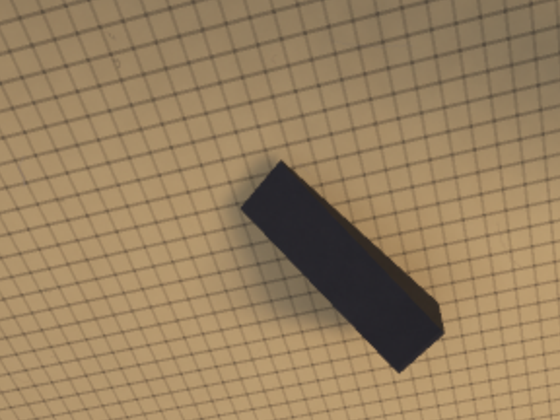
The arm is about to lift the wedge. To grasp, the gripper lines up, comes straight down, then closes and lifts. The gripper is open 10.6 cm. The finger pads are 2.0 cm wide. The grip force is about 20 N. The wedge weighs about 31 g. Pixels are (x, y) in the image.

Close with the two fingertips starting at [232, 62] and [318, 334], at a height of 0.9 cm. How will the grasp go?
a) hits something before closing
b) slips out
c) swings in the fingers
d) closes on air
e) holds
b
